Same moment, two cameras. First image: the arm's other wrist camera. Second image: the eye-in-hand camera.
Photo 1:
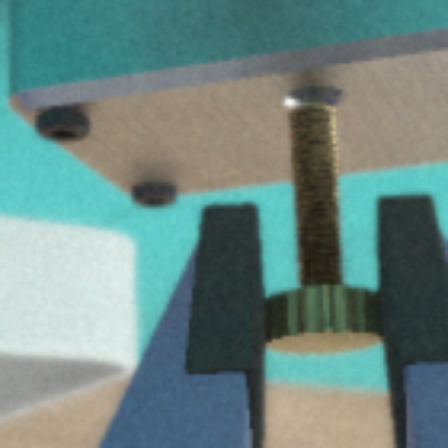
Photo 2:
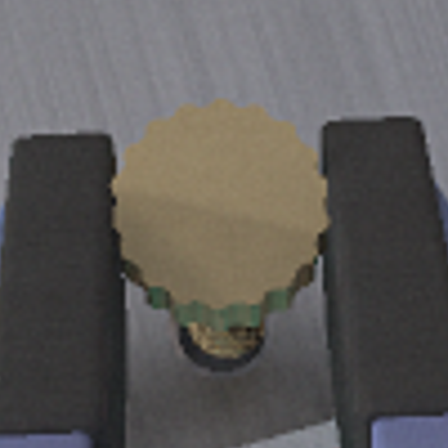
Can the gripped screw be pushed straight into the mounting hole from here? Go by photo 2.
Yes. It's lined up and straight, so slide it straight in.
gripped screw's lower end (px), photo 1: (311, 110)
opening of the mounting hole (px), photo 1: (314, 97)
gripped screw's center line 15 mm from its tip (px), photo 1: (319, 250)
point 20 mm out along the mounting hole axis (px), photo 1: (324, 285)
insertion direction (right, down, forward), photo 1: [-0.04, -0.97, 0.25]
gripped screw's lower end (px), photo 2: (227, 320)
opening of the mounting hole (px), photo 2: (221, 326)
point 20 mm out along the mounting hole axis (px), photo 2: (216, 235)
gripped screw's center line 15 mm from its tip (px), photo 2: (222, 253)
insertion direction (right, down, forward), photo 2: [0.04, 0.29, 0.96]
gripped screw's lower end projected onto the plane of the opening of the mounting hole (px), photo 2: (227, 326)
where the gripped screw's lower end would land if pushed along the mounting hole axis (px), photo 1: (311, 97)
